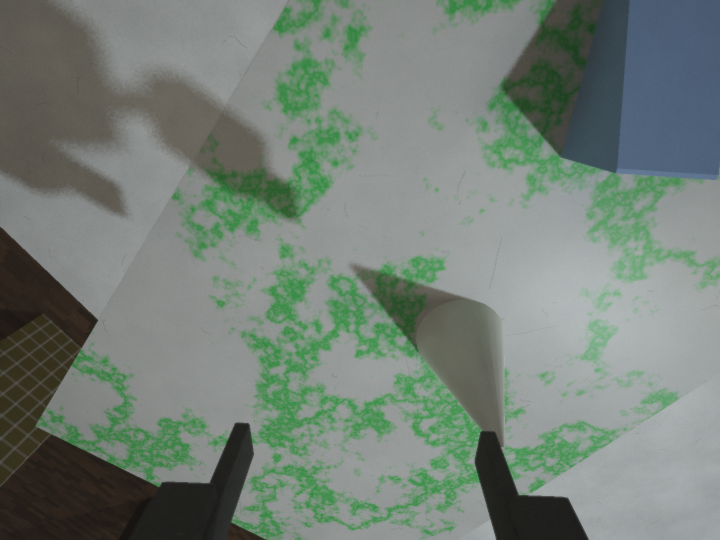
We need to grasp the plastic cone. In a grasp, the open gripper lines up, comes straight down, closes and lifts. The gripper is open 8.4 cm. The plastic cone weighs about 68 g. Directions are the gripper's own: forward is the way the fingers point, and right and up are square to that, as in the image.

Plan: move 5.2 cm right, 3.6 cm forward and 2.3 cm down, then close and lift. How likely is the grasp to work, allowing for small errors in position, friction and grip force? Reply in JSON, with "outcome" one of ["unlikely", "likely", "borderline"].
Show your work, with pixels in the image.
Open fingertips: (385, 414) and (558, 420)
Their height above the table: 6.7 cm
Way in: clear.
The fingers overlap it by 1.9 cm from their tips.
Width at the pads: 1.4 cm
Once gripped, the pads press on it about 15° from head-on.
Weight: about 68 g
Center of mass: (467, 359), 0.0 cm horizontally from the middle of where it's gripped
The pads can hold that.
Answer: {"outcome": "likely"}

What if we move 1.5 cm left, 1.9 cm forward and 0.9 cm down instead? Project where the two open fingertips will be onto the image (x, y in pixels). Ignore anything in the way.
(234, 413) and (427, 420)

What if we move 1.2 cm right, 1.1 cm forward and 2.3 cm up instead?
(285, 369) and (509, 376)

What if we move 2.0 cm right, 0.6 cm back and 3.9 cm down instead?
(306, 522) and (516, 530)

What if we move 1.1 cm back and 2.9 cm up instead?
(233, 401) and (498, 410)
